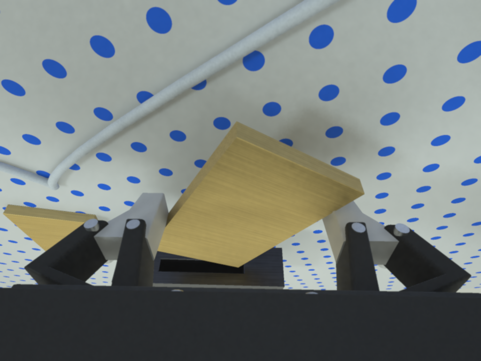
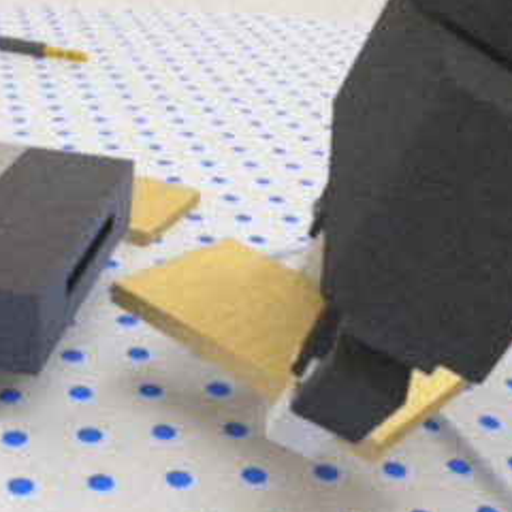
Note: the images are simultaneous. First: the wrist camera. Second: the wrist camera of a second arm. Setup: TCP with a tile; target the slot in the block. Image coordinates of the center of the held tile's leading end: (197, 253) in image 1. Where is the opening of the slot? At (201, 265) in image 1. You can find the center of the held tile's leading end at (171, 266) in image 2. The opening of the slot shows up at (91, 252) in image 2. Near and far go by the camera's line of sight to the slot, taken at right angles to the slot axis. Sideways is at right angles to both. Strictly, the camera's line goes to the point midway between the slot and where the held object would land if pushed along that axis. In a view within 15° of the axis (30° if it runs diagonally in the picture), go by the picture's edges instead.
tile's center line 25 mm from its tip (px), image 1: (217, 236)
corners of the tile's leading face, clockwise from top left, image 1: (150, 236), (238, 256), (238, 267), (148, 249)
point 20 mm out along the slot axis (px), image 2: (156, 263)
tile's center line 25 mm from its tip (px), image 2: (237, 302)
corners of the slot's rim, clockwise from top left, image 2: (114, 208), (113, 229), (65, 303), (66, 279)
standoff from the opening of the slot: 25 mm
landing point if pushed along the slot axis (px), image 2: (92, 252)
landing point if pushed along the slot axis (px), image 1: (201, 265)
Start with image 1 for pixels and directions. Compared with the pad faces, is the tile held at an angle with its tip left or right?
left
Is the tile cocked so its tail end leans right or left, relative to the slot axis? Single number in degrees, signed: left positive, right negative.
-28
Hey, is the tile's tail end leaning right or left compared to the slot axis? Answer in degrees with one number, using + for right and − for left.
28
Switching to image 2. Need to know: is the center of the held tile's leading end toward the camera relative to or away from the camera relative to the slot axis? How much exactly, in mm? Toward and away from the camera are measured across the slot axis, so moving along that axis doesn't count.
0 mm
